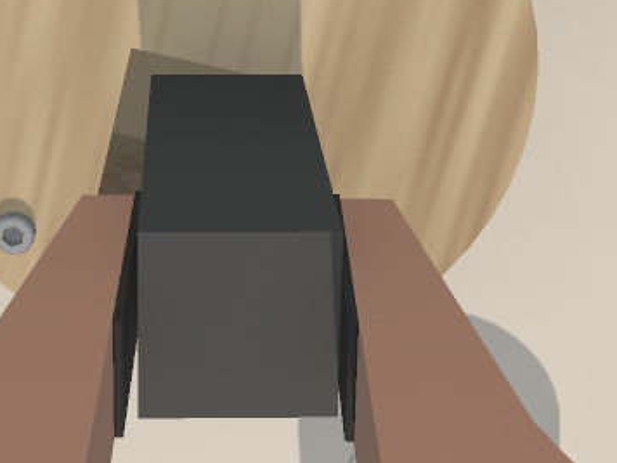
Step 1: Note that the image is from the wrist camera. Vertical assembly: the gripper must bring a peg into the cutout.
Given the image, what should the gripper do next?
Swing the peg's rear end 2° to the left and 3° further from the camera, pivoting on its tip. Twist it 13° clockwise, as seen from its rear end. Shift the peg 0.4 cm to the left. Then push it straight in.
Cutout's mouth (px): [196, 143]
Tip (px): [226, 145]
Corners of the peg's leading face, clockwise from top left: [151, 74], [302, 74], [299, 215], [151, 215]
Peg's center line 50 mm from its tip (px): [238, 316]
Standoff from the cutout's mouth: 0.1 cm
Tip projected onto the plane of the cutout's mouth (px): [226, 142]
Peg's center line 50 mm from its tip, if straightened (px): [219, 339]
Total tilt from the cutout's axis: 4°
